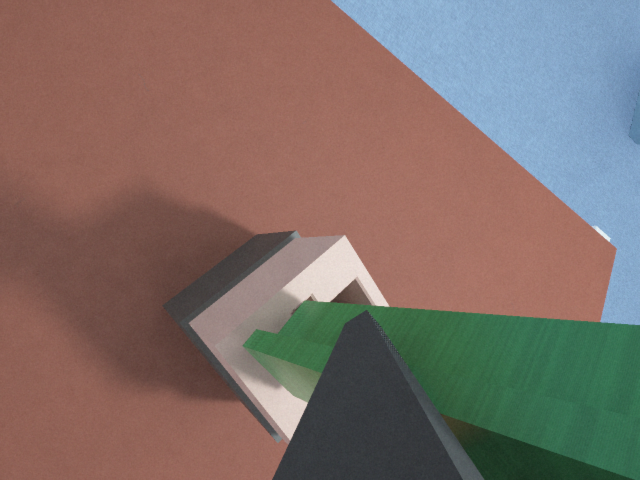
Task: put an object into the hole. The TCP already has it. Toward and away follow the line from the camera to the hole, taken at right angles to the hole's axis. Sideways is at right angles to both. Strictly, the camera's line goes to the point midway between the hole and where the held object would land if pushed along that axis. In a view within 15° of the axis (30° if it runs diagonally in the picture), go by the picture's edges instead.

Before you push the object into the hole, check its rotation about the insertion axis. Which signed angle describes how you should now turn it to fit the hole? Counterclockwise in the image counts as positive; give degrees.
-7.0°
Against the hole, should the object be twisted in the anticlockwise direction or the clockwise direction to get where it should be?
clockwise
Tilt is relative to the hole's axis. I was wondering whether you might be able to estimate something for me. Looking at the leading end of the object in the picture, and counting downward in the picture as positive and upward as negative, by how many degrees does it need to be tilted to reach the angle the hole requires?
-5.6°
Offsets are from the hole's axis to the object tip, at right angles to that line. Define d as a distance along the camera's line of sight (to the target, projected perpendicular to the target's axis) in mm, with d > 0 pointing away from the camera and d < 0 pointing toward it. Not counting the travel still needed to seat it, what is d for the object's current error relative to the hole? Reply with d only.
-20
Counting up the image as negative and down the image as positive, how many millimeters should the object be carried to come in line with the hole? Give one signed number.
-15 mm
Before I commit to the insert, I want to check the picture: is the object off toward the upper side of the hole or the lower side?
It's off toward the lower side in the picture.
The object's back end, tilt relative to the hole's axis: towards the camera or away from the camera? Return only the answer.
away
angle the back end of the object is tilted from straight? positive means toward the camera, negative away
-3.4°
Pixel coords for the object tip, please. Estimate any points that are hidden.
(291, 340)
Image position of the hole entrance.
(340, 317)
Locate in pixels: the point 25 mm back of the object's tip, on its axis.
(328, 349)
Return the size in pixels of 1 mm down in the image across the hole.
2.4
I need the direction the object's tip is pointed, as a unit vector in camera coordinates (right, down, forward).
[-0.55, 0.09, 0.83]
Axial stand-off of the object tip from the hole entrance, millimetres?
3 mm
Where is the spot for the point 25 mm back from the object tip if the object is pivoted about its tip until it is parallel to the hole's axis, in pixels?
(322, 355)
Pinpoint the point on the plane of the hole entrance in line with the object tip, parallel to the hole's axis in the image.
(288, 338)
